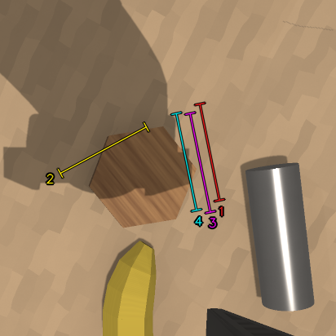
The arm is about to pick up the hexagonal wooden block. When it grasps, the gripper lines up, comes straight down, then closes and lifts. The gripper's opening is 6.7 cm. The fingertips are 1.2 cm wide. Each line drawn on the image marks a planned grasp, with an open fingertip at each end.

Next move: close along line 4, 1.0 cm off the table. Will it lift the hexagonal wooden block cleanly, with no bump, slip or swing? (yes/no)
no
